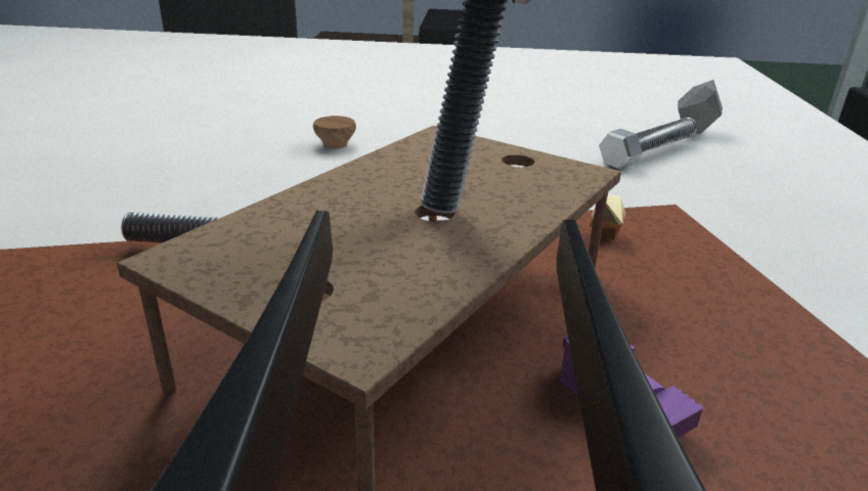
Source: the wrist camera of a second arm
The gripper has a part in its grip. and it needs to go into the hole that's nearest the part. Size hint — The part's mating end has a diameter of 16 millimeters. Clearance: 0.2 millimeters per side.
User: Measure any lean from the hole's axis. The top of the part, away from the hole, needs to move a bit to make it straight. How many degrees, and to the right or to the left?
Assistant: 9.6° to the left
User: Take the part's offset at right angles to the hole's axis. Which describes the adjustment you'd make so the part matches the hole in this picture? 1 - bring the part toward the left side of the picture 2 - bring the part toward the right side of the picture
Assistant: 1
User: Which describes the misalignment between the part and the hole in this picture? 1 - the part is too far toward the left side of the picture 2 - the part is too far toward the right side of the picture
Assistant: 2
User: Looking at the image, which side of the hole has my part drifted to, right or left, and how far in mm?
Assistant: Right, 1.7 mm
